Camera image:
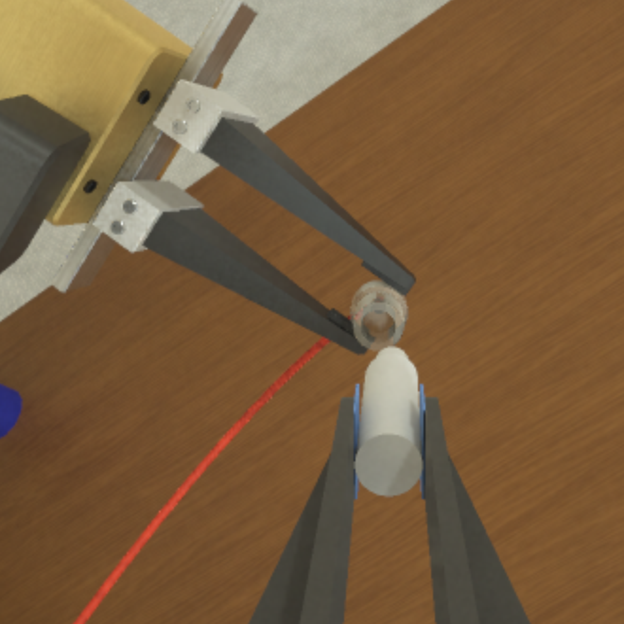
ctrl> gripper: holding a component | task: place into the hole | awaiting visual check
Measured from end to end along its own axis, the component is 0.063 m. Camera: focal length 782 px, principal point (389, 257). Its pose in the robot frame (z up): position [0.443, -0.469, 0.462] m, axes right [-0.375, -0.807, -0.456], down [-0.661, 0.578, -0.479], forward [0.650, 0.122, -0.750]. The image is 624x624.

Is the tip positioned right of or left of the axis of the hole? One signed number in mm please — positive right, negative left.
4.3
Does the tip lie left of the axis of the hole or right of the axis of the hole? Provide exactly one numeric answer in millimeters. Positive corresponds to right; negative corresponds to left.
4.3
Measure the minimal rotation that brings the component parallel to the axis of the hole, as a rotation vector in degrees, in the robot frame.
[1, 0, 1]
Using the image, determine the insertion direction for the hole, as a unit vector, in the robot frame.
[0.77, 0.00, -0.63]
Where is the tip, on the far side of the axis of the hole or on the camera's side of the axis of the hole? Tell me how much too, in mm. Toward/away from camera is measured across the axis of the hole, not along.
5.0 mm to the far side
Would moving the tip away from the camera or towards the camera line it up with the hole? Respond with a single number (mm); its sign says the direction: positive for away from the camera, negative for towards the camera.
-5.0
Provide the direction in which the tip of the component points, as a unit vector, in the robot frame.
[0.77, -0.02, -0.64]
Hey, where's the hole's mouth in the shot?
(378, 327)
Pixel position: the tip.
(391, 362)
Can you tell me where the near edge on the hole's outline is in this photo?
(378, 310)
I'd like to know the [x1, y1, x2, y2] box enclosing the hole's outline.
[360, 310, 395, 343]
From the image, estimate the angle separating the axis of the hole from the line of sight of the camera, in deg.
17
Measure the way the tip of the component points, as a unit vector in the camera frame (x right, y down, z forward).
[0.01, -0.22, 0.98]
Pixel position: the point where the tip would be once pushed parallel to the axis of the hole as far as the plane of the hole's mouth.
(391, 342)
